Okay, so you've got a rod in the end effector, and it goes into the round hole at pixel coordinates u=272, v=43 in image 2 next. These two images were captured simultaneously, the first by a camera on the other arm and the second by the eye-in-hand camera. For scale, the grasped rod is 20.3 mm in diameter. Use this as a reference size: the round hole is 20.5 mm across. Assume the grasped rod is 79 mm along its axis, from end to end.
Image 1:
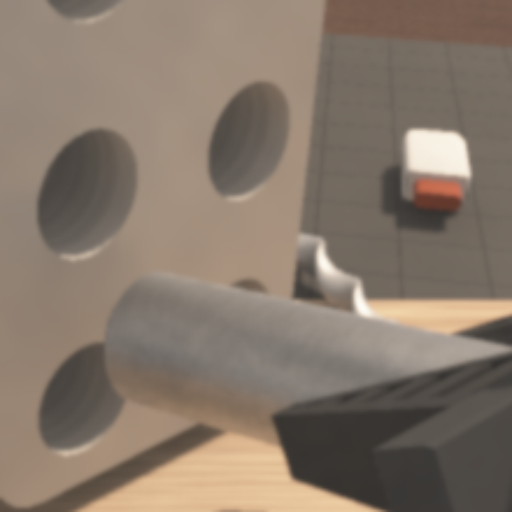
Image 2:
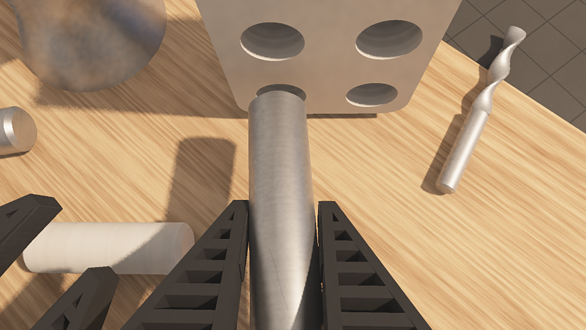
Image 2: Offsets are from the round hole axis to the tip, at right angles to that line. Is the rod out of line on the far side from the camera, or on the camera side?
On the far side from the camera, 19 mm.
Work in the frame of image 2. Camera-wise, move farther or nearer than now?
Nearer
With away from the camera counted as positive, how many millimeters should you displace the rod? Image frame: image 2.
-19 mm
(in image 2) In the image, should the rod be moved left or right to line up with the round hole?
Left
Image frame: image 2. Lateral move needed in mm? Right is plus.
-2 mm
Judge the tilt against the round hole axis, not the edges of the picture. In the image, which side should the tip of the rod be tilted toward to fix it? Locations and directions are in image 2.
Right
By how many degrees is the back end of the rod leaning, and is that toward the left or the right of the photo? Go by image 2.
4°, toward the right.
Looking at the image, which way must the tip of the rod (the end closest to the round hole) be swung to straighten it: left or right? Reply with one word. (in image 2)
right
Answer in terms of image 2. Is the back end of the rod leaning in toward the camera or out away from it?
toward
